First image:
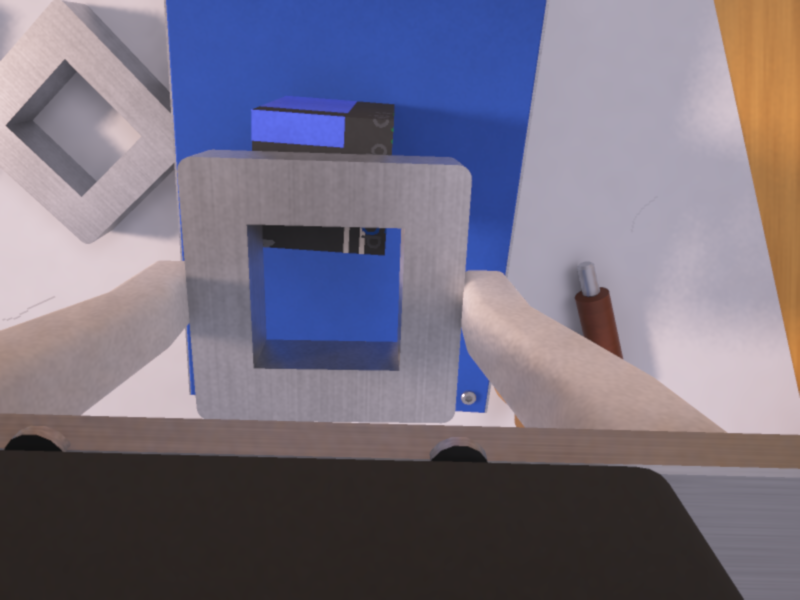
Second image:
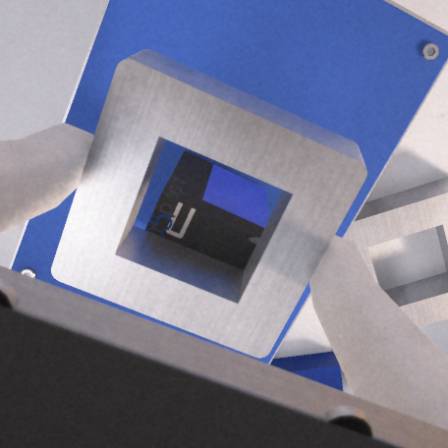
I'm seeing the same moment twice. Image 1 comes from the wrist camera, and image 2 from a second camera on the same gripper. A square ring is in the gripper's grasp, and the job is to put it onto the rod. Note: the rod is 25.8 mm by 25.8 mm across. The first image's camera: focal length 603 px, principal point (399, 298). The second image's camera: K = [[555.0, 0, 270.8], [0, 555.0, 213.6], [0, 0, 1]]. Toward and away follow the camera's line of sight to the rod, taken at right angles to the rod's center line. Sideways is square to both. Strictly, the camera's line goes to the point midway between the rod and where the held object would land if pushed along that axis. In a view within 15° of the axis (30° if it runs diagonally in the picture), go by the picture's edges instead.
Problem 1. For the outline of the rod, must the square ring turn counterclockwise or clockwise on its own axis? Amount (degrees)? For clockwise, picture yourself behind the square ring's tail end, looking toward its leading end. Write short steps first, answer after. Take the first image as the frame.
Across its leading end, its midline runs from (208, 275) to (453, 281)
Matched to the rod, that would run from (208, 270) to (453, 285)
So it's rolled about 2° counterclockwise
=> 2 degrees clockwise
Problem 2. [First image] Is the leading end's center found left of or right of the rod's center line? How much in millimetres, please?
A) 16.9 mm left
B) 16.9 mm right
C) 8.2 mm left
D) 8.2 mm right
D
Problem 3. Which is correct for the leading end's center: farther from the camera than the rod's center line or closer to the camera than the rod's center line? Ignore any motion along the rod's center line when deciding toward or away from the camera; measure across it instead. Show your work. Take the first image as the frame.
The first image: leading end at (332, 278), rod at (321, 186)
The second image: leading end at (211, 198), rod at (192, 265)
Let g be the gap along the axis, d the offset away from the first image's camera, and s the offset to the right in the first image
s ≈ 8.2 mm
In the first image it looks 14.4 mm out along the axis: 0.23 g + 0.96 d - 0.15 s = 14.4
In the second image it looks -14.8 mm out along the axis: 0.46 g - 0.78 d - 0.42 s = -14.8
Solving: g = 2.1 mm, d = 15.8 mm
=> farther
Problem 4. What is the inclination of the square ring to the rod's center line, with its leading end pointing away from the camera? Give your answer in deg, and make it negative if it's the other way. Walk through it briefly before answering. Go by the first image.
Leading end at (332, 278)
10 mm back along its center line: (328, 294)
If it were straight, that would be at (326, 297)
The difference has a component of 3.5 px closer to the camera
At about 5.11 px/mm, that's 3.5 / 5.11 = 0.7 mm
Its tail end leans asin(0.7 / 10) = 4° that way, so its leading end points farther from the camera
=> 4
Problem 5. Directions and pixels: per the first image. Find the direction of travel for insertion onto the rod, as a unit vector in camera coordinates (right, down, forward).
[-0.01, -0.38, 0.93]
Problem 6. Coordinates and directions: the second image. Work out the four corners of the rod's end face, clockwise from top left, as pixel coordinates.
(161, 194), (267, 241), (220, 330), (118, 288)
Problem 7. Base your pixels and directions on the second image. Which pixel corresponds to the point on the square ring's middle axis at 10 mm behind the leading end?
(204, 217)
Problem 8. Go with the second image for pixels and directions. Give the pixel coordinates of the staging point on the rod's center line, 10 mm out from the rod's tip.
(186, 286)
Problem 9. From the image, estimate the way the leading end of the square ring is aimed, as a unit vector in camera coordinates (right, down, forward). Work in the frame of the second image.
[0.04, -0.40, 0.92]
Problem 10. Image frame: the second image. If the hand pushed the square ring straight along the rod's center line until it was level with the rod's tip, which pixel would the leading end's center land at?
(212, 195)
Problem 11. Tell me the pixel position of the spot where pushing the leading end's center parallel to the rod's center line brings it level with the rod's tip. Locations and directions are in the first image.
(333, 274)
